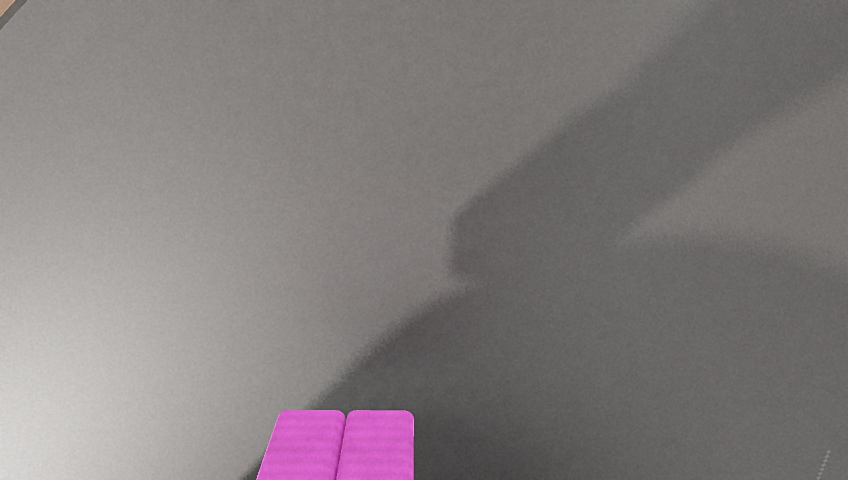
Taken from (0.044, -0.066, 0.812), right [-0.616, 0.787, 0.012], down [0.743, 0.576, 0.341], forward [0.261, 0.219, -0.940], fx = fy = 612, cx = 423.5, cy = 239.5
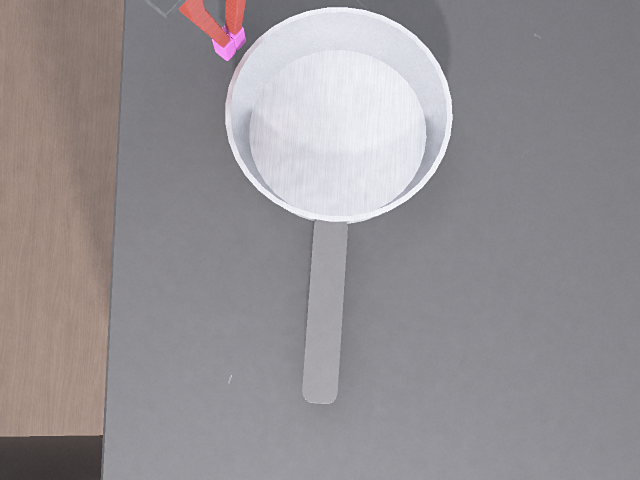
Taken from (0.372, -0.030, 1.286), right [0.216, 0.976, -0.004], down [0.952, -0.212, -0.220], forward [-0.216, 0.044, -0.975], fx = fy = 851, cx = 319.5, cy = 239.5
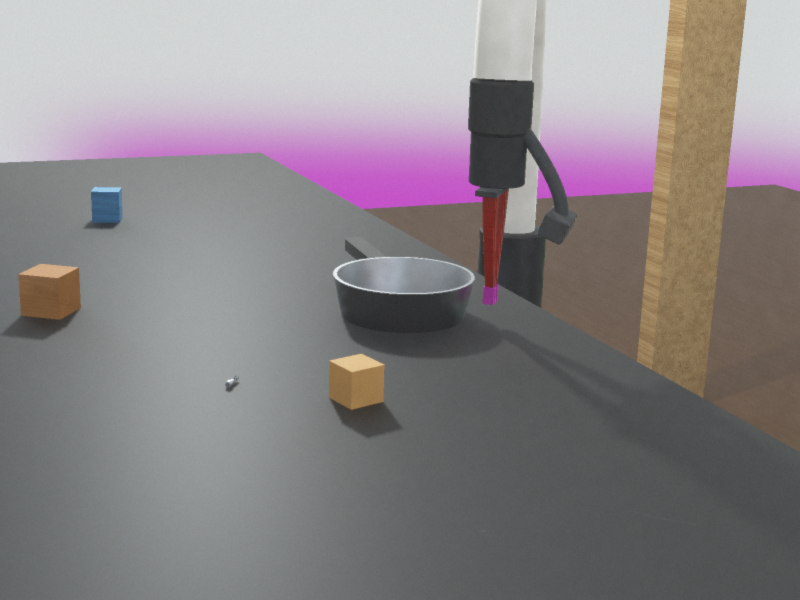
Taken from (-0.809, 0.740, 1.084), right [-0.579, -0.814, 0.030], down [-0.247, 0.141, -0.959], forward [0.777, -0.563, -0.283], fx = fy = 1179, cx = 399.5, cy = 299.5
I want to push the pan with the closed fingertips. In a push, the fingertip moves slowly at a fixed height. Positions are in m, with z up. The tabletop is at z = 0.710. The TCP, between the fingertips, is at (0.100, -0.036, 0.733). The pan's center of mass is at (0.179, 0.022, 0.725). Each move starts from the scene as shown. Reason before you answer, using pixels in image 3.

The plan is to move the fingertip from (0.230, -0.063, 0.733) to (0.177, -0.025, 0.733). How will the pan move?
Center of mass: (400, 298)
Path: (435, 270) to (437, 285)
Looking along the push, its line passes 0.040 m left of the center of mass.
Pushing on the left turns it clockwise.
Answer: It slides, and turns clockwise by about 15° (seen from above).

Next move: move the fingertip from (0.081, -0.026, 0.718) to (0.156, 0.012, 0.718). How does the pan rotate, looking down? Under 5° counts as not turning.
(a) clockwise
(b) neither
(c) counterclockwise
Center of mass: (400, 298)
Path: (492, 321) to (421, 309)
Looking along the push, its line passes 0.002 m left of the center of mass.
That leaves almost no lever to turn it.
Answer: b

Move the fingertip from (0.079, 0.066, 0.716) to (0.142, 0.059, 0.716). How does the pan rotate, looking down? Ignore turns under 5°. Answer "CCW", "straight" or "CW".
Center of mass: (400, 298)
Path: (423, 338) to (393, 320)
Looking along the push, its line passes 0.032 m left of the center of mass.
Pushing on the left turns it clockwise.
Answer: CW

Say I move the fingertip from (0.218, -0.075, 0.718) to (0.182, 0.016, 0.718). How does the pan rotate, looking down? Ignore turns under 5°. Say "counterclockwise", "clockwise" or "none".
Center of mass: (400, 298)
Path: (449, 284) to (403, 303)
Looking along the push, its line passes 0.001 m right of the center of mass.
That leaves almost no lever to turn it.
Answer: none

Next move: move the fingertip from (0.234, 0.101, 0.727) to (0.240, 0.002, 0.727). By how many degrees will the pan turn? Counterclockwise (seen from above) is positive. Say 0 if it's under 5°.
Center of mass: (400, 298)
Path: (311, 294) to (383, 281)
Looking along the push, its line passes 0.059 m left of the center of mass.
Pushing on the left turns it clockwise.
Answer: -31
